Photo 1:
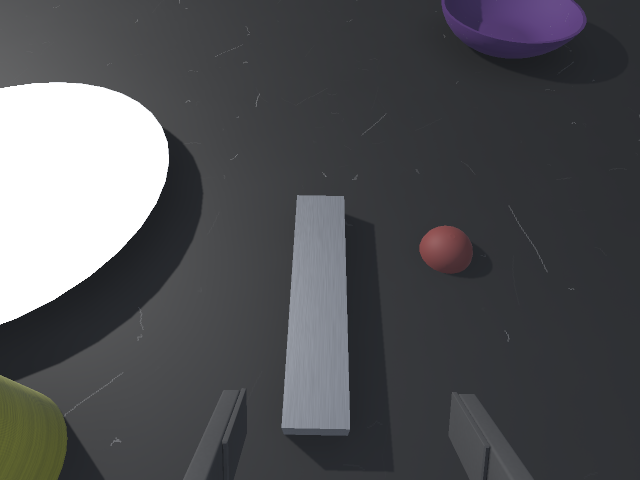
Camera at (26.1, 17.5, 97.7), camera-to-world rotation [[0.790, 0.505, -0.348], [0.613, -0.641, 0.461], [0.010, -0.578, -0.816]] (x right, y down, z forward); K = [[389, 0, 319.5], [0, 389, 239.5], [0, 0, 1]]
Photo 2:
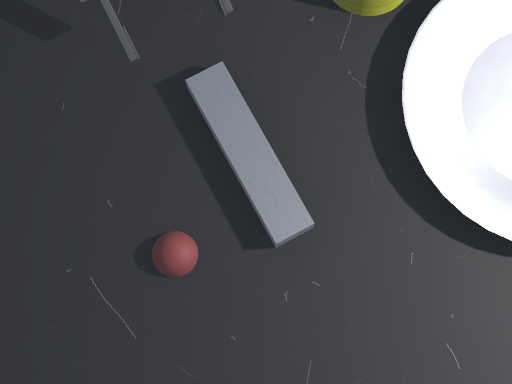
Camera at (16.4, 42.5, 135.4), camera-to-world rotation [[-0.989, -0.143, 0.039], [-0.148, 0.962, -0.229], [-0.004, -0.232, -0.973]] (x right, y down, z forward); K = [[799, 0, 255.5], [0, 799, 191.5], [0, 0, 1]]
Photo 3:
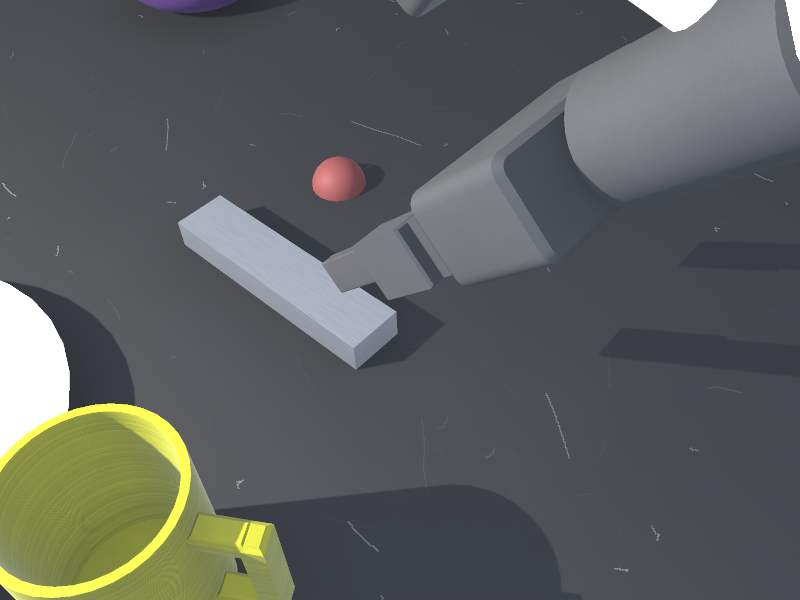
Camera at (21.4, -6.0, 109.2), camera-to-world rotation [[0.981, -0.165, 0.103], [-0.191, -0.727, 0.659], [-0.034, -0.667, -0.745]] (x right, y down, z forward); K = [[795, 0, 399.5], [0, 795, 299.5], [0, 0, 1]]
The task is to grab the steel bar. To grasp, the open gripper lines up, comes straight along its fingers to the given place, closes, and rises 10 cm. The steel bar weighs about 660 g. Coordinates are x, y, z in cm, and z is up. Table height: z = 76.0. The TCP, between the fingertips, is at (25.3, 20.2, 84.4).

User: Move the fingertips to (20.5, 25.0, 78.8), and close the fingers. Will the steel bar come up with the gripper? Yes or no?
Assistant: No

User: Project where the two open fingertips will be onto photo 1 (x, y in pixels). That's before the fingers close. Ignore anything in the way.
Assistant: (258, 300) and (379, 302)

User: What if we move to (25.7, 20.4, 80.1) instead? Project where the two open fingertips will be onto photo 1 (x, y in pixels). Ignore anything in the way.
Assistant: (272, 435) and (431, 438)

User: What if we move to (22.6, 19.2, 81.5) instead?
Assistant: (188, 402) and (354, 405)

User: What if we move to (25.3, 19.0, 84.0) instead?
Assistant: (221, 445) and (428, 449)

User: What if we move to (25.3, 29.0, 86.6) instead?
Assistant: (401, 200) and (573, 203)
